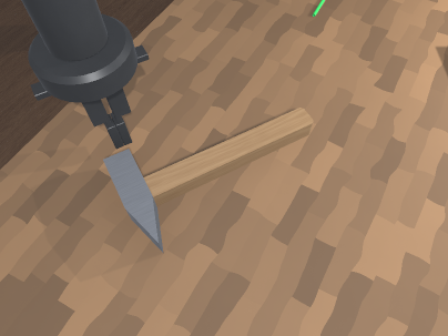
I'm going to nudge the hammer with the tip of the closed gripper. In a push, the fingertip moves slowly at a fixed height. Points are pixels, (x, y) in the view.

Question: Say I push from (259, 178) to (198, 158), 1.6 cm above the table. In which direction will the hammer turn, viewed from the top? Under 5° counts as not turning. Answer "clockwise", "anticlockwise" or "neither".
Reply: anticlockwise

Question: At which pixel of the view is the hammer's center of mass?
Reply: (145, 189)
